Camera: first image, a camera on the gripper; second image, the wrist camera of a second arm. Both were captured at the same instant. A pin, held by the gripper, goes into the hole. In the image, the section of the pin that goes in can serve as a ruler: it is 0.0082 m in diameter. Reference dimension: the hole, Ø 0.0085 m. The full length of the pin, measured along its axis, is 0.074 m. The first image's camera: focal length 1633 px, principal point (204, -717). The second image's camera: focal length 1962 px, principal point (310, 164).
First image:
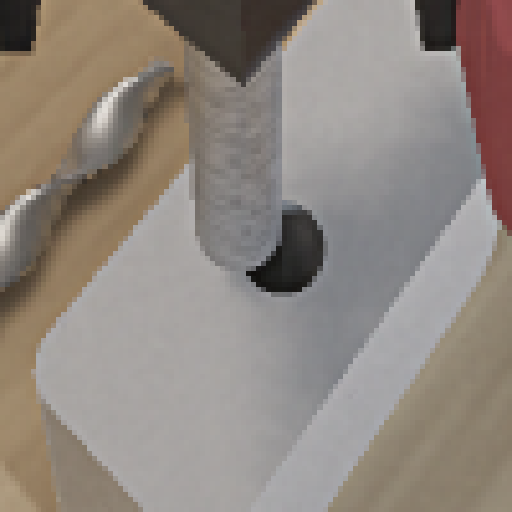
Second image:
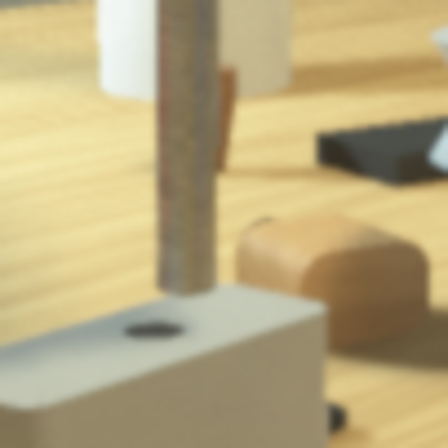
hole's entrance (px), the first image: (281, 246)
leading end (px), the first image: (238, 224)
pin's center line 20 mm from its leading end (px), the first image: (234, 114)
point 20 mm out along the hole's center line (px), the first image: (289, 161)
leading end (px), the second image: (186, 285)
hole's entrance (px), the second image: (155, 331)
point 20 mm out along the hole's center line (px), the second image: (150, 185)
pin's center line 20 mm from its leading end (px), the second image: (187, 142)
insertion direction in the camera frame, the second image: [0.01, 0.98, 0.20]
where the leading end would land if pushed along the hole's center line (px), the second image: (187, 329)
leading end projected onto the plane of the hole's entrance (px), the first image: (237, 249)
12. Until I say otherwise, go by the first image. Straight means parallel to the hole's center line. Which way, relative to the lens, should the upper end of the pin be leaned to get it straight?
Toward the lens
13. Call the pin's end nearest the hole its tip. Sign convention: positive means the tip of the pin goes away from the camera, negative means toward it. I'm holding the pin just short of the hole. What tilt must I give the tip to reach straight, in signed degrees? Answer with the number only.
5
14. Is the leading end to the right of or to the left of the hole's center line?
left
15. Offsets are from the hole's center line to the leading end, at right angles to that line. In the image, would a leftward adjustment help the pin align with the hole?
No
